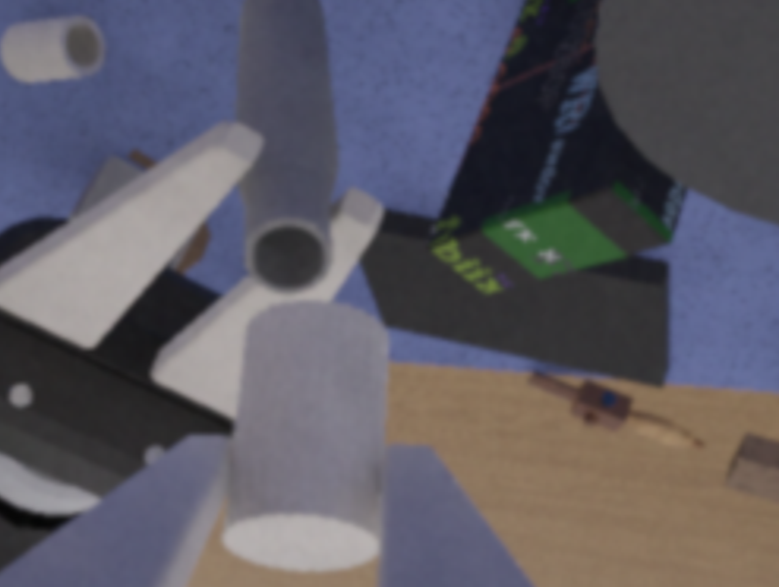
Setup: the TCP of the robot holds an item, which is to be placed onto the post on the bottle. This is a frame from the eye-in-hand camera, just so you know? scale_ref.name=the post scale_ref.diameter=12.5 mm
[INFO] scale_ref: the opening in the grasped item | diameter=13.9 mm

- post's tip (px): (288,258)
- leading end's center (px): (317,337)
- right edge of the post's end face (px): (333,256)
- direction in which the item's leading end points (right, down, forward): [0.04, -0.87, 0.49]
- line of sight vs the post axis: 30°
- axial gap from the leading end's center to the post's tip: 16.3 mm
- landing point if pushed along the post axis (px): (313,272)
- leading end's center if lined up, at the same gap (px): (290,322)
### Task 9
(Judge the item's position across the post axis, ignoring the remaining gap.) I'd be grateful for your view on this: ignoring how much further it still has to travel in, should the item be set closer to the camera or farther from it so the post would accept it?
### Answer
closer
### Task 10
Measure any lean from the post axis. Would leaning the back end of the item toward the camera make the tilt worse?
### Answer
No
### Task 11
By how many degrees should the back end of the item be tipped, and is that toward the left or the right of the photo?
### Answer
6°, toward the right.
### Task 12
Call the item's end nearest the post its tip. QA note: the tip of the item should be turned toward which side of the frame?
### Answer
Left
